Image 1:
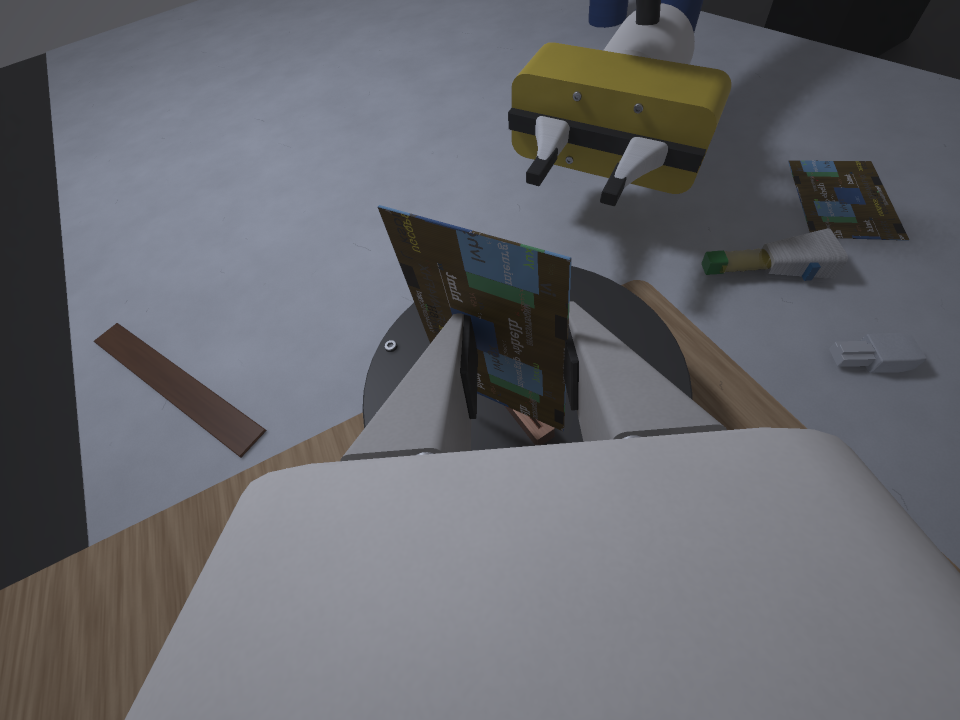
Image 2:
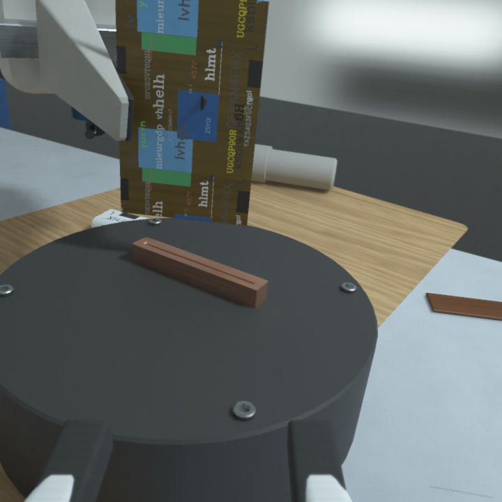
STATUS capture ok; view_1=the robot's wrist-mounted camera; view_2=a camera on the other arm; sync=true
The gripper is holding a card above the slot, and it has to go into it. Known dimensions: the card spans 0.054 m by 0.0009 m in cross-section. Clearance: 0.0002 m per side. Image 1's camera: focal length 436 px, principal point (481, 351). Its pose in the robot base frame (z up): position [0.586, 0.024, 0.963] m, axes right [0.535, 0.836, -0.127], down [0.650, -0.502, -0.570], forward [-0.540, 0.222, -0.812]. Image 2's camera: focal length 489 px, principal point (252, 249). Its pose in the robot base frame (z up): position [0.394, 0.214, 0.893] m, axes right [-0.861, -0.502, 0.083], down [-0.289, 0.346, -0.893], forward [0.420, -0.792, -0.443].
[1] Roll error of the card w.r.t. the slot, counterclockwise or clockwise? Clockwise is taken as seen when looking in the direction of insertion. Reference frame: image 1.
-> counterclockwise

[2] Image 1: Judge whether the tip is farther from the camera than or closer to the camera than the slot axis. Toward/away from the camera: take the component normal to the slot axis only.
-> closer

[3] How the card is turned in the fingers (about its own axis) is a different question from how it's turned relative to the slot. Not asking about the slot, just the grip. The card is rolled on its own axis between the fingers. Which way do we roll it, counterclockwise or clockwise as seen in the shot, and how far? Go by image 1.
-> Counterclockwise, 31.9°

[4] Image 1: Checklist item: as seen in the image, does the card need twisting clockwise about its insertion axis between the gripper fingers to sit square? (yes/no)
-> No

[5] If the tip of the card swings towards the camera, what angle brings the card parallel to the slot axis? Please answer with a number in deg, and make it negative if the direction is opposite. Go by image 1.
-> -0.7

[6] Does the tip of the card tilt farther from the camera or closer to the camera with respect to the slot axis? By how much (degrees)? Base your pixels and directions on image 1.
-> 0.7° closer
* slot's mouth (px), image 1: (502, 380)
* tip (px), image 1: (500, 402)
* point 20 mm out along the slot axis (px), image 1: (498, 355)
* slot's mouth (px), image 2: (196, 261)
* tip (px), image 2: (184, 218)
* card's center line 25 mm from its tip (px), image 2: (186, 162)
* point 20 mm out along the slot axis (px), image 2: (198, 216)
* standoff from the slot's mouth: 11.8 mm
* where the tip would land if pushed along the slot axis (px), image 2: (183, 243)
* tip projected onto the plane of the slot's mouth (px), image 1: (503, 416)

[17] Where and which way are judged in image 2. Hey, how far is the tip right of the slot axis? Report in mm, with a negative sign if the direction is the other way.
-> -5.8

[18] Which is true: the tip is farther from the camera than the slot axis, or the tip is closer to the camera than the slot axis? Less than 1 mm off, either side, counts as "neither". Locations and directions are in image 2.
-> farther

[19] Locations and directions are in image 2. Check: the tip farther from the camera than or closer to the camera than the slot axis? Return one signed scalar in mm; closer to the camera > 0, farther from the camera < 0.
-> -16.2
